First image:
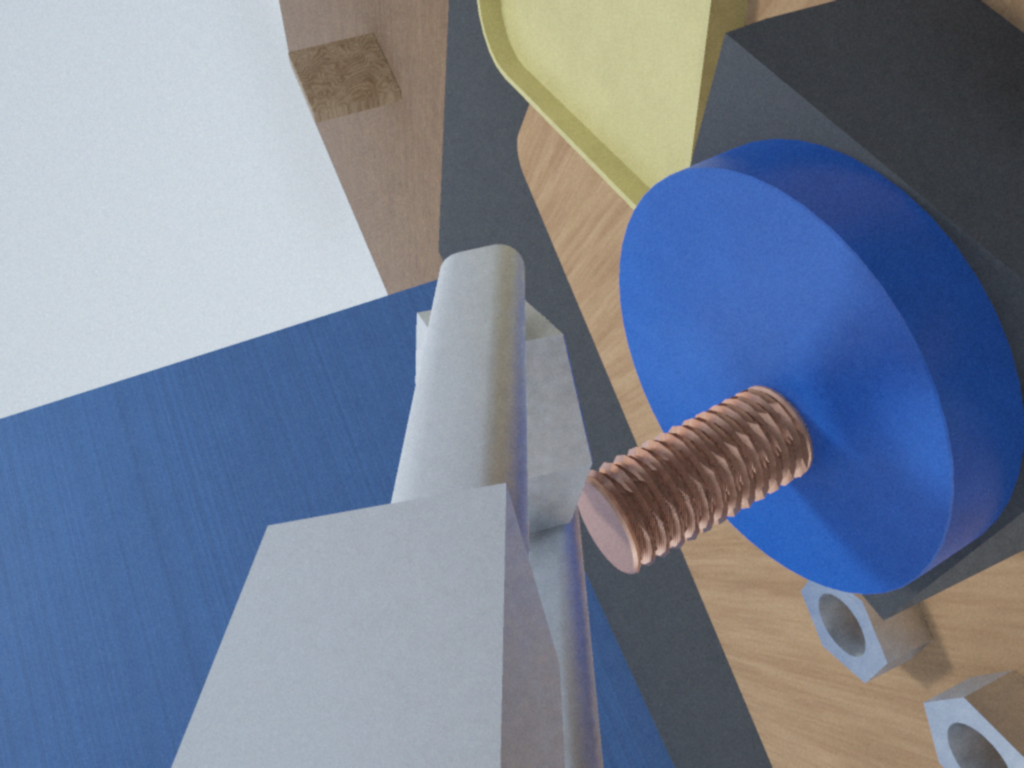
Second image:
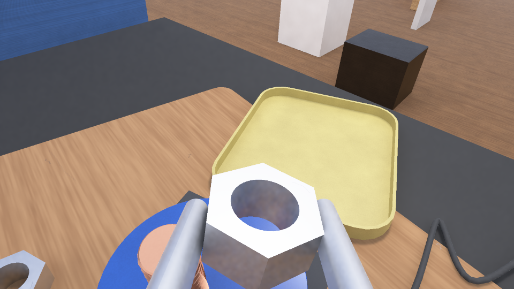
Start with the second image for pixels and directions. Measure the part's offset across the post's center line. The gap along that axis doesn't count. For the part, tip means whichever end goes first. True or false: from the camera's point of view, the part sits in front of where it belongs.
True
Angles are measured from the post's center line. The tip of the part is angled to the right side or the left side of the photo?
It is angled to the left side.
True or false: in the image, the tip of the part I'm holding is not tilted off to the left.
False
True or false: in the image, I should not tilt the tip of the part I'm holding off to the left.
True
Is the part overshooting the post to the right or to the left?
right
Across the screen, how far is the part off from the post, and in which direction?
27.7 mm to the right
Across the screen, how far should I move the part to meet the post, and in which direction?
27.7 mm to the left
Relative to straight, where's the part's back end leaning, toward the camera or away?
It's leaning away from the camera.
